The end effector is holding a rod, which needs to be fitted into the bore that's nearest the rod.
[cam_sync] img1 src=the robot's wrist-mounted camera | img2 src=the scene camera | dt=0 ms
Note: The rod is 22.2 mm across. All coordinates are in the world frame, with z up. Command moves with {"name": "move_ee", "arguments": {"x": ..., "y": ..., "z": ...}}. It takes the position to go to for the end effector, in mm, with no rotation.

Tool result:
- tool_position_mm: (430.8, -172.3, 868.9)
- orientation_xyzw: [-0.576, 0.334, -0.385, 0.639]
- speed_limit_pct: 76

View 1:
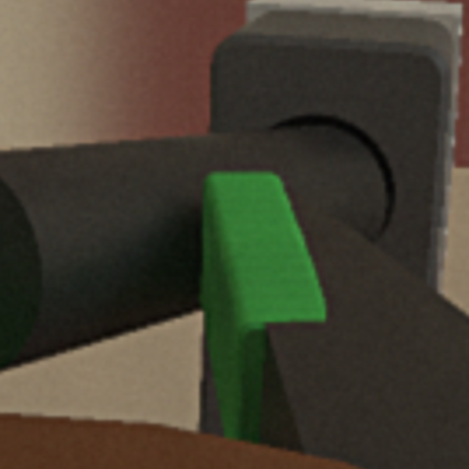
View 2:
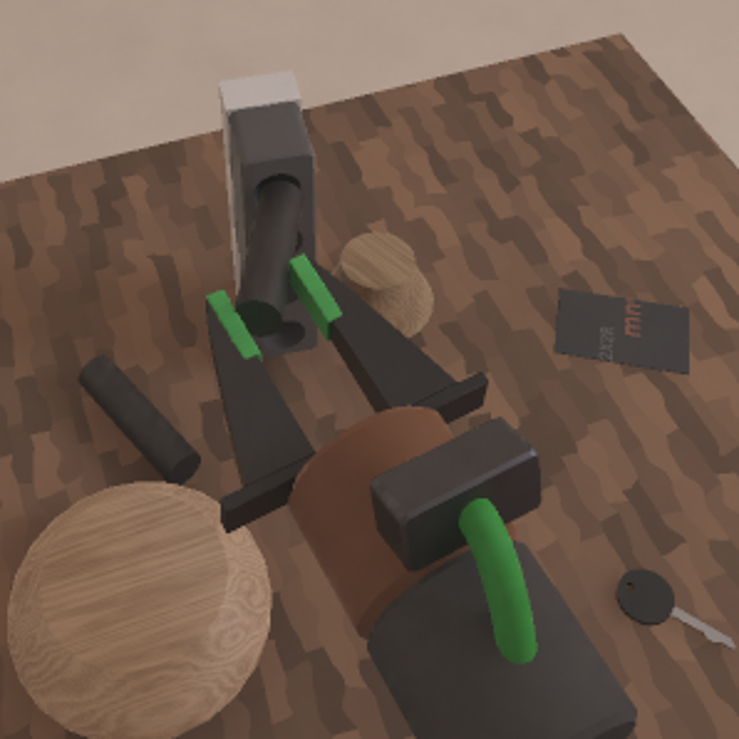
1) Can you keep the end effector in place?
{"name": "move_ee", "arguments": {"x": 430.8, "y": -172.3, "z": 868.9}}
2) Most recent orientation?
[-0.576, 0.334, -0.385, 0.639]
